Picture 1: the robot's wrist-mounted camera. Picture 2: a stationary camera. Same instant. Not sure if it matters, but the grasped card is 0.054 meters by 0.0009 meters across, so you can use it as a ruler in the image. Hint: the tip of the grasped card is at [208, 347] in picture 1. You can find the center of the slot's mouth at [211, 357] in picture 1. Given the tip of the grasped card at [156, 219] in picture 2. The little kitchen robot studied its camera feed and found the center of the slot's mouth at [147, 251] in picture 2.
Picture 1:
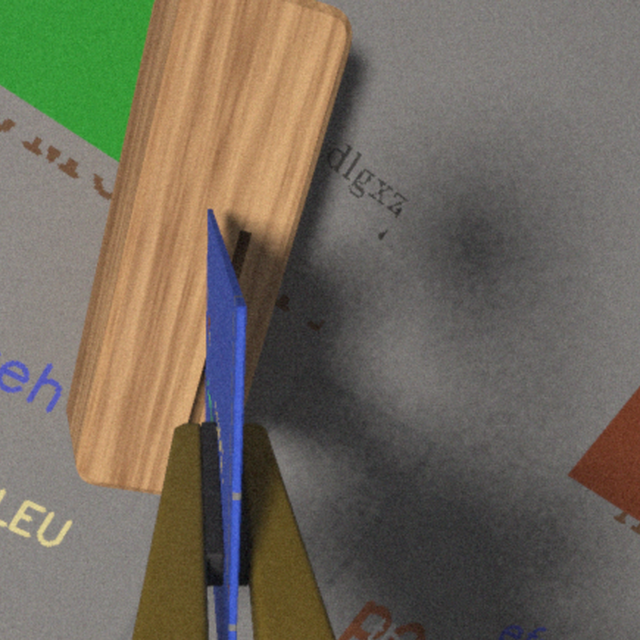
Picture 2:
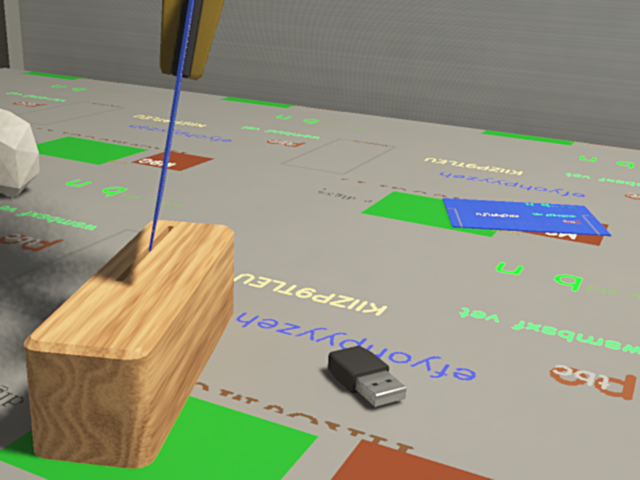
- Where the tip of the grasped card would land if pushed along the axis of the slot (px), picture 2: [157, 258]
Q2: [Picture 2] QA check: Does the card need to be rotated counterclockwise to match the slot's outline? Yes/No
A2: No
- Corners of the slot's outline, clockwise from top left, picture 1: [240, 229], [251, 232], [185, 471], [175, 469]
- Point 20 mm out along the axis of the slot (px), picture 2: [145, 196]
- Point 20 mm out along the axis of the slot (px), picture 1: [233, 388]
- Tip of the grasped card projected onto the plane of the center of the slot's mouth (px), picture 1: [194, 327]
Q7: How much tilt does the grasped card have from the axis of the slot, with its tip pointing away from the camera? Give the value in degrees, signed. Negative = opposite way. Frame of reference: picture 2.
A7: 4
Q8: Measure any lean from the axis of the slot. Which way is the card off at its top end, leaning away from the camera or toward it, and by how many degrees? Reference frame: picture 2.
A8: Toward the camera, 4°
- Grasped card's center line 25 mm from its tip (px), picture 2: [168, 149]
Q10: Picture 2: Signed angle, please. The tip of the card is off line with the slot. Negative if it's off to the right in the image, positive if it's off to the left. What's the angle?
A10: 10°
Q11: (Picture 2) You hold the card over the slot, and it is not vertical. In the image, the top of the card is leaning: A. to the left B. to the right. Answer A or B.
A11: B
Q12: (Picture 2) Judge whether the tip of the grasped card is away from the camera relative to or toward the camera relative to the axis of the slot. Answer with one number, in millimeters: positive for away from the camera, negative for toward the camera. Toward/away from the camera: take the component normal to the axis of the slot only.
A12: -7.1
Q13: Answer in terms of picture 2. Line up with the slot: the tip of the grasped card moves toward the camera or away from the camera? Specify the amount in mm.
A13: 7.1 mm away
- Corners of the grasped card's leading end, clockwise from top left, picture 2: [160, 194], [163, 194], [151, 250], [148, 249]
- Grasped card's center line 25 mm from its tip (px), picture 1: [212, 384]
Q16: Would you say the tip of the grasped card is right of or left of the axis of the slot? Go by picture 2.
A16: Right
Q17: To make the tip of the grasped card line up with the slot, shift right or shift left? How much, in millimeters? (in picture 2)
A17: 3.3 mm left
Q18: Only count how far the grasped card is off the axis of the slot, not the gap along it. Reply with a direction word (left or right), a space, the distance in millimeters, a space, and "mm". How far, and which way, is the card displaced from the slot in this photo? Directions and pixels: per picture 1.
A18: left 3.9 mm
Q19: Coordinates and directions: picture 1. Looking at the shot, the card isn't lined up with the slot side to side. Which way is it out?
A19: Left
